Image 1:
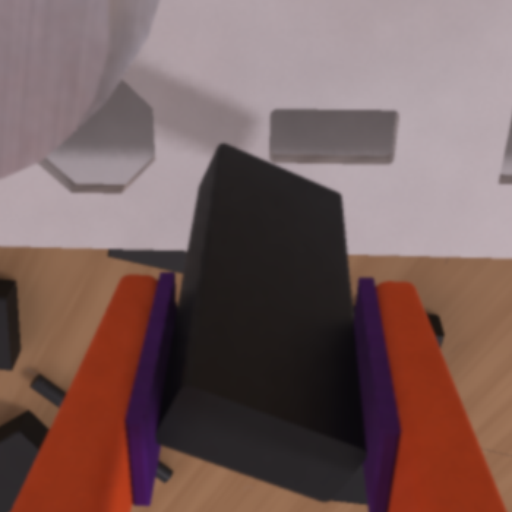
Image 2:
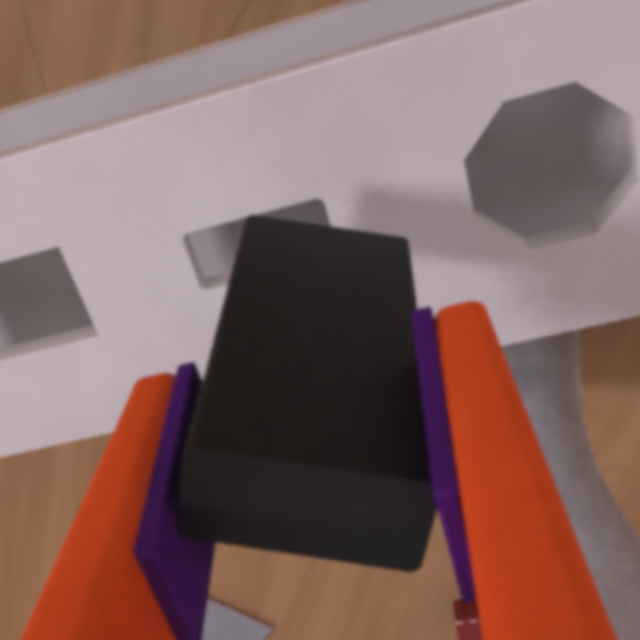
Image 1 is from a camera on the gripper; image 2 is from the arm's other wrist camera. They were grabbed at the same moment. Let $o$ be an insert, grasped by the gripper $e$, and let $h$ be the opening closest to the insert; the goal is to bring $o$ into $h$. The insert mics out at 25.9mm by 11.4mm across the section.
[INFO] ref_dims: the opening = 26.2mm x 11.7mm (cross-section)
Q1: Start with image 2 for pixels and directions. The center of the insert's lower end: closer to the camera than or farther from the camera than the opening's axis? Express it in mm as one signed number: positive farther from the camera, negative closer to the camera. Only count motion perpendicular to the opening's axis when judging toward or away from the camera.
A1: -8
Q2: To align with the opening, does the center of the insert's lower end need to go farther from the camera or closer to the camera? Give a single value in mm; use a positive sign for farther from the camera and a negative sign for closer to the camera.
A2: 8
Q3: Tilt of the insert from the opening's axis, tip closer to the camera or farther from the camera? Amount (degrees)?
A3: Farther, 4°
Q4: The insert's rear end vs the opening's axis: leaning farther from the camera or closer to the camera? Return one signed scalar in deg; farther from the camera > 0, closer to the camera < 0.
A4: -4
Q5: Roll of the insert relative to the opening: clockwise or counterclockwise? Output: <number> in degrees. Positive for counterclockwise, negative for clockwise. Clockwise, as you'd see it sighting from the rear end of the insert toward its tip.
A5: -24
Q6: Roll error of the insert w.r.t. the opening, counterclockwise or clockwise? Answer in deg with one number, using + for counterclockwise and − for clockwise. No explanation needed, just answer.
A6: -24
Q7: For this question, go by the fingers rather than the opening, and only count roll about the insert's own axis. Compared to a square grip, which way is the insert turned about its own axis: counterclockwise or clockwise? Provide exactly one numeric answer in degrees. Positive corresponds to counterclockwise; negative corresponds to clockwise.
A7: -24
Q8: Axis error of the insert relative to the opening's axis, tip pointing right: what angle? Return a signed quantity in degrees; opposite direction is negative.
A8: 1
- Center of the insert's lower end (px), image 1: [270, 192]
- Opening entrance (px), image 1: [332, 137]
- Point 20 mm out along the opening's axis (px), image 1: [338, 176]
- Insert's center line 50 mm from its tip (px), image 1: [263, 360]
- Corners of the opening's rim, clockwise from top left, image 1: [270, 108], [400, 110], [393, 165], [268, 163]
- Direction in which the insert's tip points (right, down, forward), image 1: [0.08, -0.63, 0.77]
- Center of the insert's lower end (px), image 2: [321, 259]
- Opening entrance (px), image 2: [260, 245]
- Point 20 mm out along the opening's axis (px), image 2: [252, 298]
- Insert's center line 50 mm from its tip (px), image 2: [311, 422]
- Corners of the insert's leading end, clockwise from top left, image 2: [245, 213], [410, 237], [396, 304], [236, 280]
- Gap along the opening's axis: 20 mm
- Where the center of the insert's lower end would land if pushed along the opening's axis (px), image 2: [323, 209]
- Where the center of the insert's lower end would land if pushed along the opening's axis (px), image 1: [271, 153]
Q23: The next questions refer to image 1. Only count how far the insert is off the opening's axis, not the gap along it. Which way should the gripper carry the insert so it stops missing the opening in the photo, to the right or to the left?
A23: It should carry it to the right.
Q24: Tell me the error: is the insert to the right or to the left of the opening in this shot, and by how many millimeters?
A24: To the left, 13 millimeters
